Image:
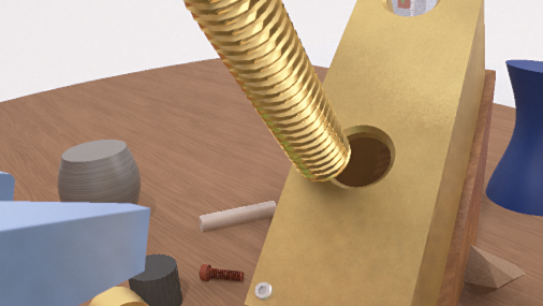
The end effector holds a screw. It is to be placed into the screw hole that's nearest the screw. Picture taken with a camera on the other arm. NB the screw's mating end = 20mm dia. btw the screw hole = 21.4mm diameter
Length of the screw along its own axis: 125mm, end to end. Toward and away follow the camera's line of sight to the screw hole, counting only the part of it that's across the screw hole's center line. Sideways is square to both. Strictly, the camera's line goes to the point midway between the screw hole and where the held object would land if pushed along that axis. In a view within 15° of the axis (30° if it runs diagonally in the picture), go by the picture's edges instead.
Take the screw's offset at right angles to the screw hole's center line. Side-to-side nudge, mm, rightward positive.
10.7 mm
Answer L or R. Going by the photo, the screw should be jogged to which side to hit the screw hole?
R
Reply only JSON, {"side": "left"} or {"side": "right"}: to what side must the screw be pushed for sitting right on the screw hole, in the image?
{"side": "right"}
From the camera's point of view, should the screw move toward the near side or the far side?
Toward the near side.
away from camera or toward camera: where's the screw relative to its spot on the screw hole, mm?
away from camera, 5.1 mm
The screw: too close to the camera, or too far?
Too far
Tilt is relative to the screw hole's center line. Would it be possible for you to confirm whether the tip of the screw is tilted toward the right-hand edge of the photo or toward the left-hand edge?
It is tilted toward the right-hand edge.
